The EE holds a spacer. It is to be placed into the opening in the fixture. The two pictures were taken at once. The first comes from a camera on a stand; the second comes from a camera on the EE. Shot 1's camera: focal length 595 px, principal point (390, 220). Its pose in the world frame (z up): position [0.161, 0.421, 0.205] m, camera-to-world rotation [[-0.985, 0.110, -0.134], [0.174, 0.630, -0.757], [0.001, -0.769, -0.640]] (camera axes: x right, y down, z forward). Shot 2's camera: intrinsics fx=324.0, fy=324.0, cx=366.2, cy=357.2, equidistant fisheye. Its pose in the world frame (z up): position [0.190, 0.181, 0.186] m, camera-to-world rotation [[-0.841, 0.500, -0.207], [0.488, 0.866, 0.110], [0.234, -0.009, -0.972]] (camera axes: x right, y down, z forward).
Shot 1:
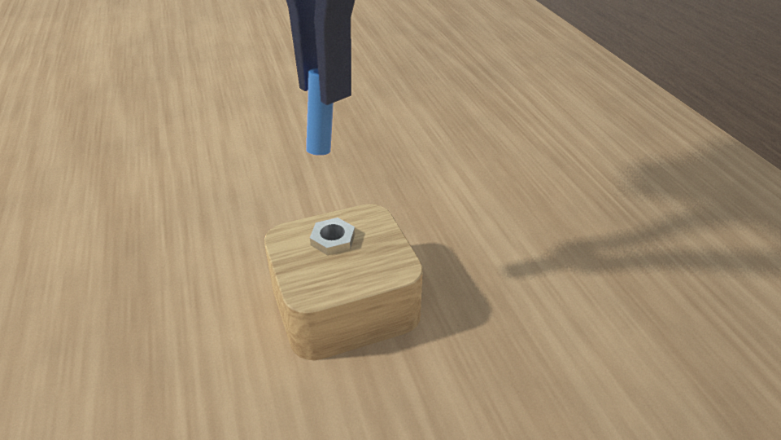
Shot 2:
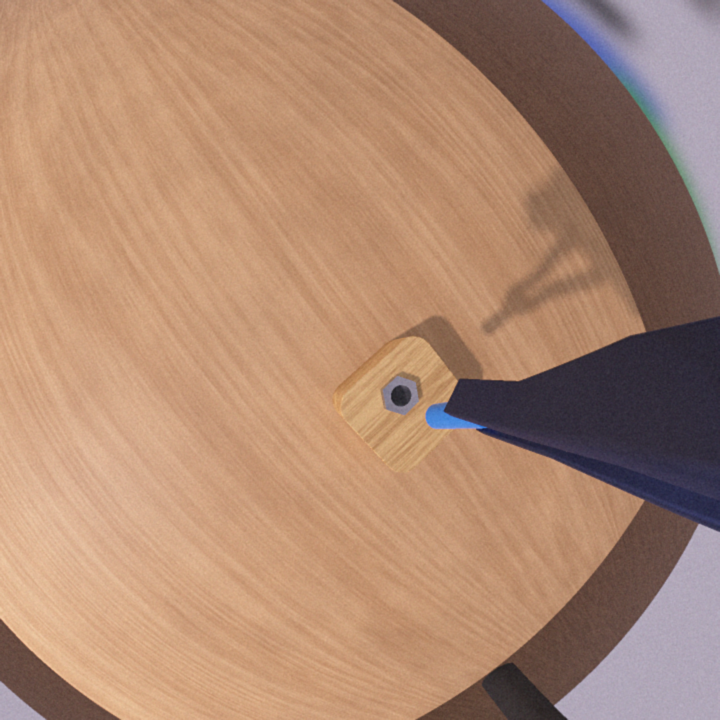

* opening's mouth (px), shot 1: (332, 232)
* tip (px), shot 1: (318, 150)
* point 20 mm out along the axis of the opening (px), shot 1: (329, 195)
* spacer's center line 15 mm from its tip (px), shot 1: (320, 113)
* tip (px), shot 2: (436, 416)
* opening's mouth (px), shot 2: (401, 395)
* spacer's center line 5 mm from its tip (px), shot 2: (443, 415)
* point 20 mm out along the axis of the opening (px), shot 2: (416, 400)
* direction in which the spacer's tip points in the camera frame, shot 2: [-0.27, 0.20, 0.94]
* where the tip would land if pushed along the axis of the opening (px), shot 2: (398, 402)
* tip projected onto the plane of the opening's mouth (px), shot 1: (326, 235)
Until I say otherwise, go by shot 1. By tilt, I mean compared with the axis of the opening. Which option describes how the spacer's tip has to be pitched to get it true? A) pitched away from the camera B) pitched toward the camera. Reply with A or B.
A
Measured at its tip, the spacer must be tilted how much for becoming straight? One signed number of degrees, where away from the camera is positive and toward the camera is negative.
+9°
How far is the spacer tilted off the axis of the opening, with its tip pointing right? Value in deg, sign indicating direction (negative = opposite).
-7
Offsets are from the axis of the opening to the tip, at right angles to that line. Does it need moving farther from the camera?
Yes.
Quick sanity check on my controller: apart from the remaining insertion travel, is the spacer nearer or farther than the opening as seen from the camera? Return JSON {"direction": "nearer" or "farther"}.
{"direction": "nearer"}
